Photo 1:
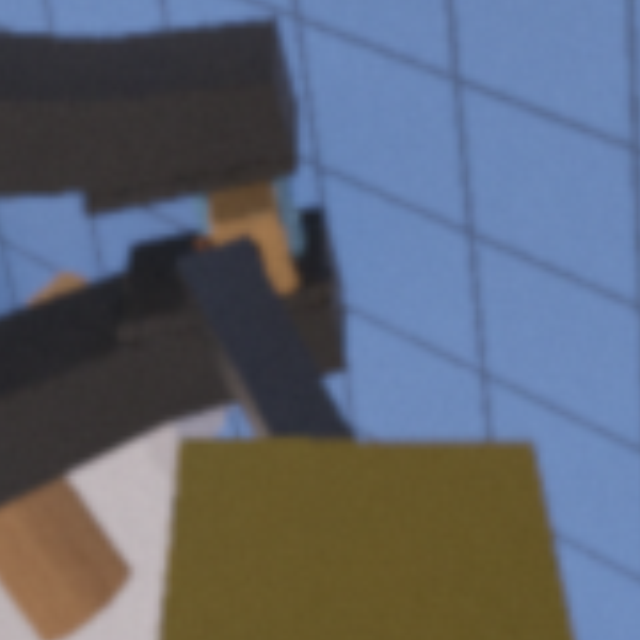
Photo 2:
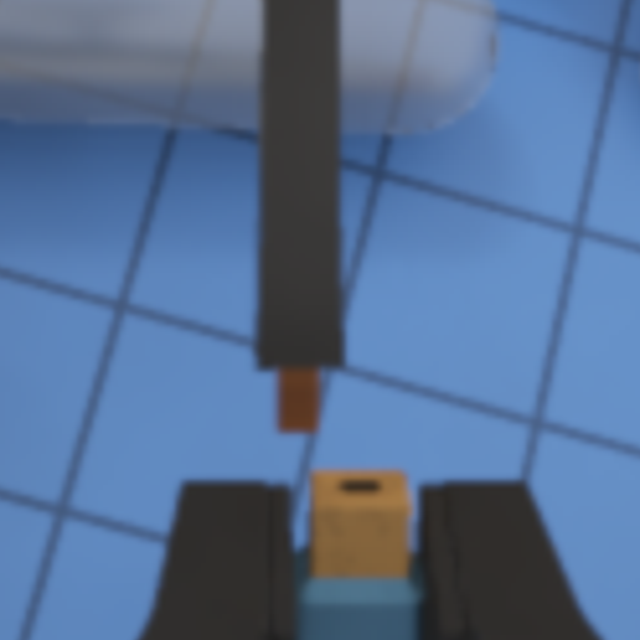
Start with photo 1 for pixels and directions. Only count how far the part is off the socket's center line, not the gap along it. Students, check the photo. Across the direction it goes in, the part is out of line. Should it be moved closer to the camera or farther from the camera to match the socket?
Farther
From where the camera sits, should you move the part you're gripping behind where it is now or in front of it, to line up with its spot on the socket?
Behind
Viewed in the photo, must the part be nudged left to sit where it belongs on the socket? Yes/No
No
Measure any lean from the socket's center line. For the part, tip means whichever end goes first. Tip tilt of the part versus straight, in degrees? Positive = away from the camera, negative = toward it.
+2°
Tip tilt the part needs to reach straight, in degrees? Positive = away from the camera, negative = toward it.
-2°
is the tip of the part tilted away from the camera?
yes
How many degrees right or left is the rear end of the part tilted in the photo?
9° right.
